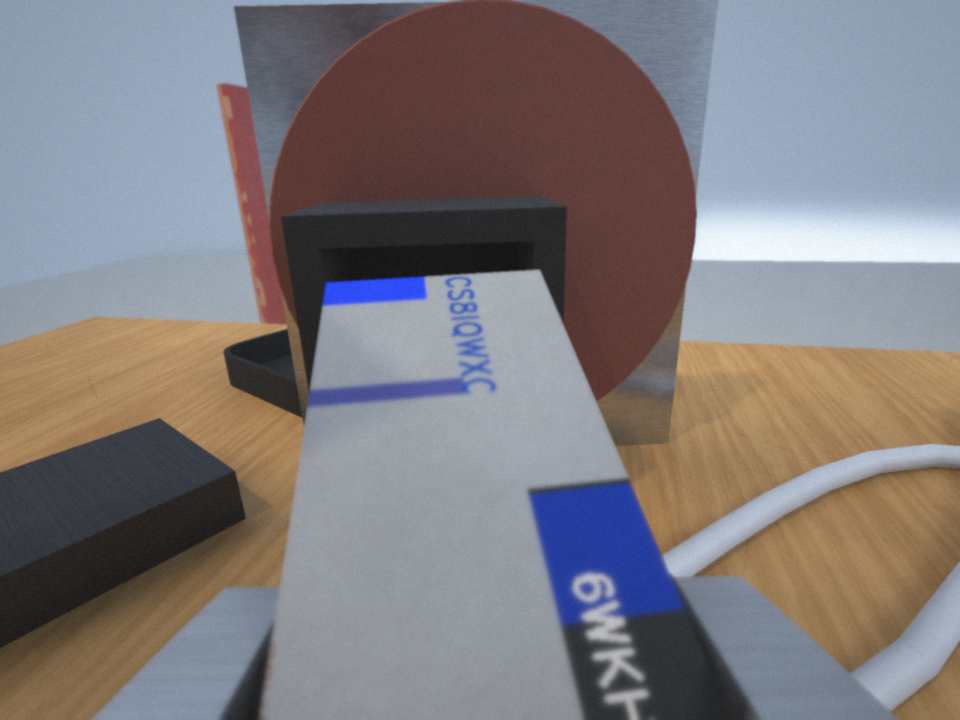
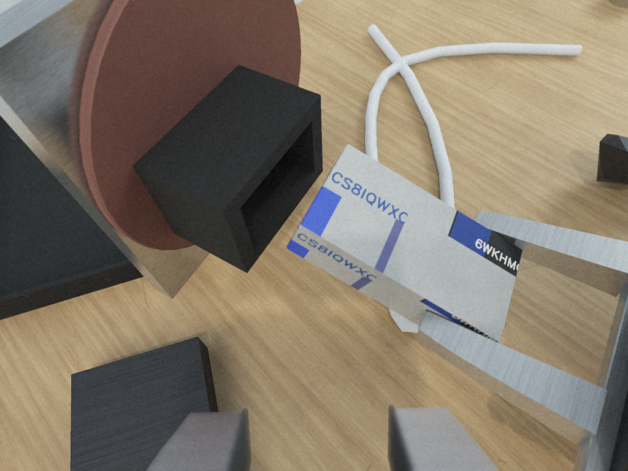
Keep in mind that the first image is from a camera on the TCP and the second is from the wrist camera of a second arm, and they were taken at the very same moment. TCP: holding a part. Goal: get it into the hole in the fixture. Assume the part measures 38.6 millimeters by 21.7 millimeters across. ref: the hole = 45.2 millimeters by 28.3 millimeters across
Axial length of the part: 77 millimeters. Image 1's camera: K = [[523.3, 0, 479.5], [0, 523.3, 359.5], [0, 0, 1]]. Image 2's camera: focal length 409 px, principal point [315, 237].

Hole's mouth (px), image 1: [431, 310]
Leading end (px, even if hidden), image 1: [437, 322]
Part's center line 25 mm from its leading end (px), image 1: [449, 416]
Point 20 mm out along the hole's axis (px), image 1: [426, 338]
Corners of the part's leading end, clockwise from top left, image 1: [329, 283], [536, 270], [528, 355], [347, 370]
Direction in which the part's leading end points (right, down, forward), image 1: [-0.14, -0.65, 0.75]
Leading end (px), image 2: [316, 195]
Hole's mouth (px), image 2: [282, 187]
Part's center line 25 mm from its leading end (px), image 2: [374, 230]
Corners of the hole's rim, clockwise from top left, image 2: [312, 120], [314, 171], [254, 251], [240, 208]
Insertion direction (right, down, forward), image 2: [-0.86, -0.42, 0.29]
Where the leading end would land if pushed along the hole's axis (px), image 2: [285, 181]
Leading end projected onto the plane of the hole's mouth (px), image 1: [439, 305]

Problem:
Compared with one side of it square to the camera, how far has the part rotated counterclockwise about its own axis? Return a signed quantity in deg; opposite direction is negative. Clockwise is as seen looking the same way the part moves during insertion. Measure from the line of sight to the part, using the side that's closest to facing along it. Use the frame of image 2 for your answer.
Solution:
-32

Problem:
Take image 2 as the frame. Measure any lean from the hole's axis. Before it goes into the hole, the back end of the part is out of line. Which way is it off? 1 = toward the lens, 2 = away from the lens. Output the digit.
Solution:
2

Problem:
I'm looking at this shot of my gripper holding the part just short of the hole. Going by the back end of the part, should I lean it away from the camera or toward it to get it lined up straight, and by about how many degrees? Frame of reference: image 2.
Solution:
Toward the camera, 20°

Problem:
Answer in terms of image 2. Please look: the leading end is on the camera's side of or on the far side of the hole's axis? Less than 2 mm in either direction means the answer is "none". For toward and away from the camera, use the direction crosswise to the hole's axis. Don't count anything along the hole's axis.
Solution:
none

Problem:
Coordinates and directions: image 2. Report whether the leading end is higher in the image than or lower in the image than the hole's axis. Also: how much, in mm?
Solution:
Higher, 2.1 mm

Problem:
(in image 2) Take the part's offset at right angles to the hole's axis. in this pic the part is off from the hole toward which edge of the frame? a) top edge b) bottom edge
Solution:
a

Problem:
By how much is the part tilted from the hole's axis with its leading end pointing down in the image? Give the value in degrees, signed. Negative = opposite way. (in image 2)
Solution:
-6
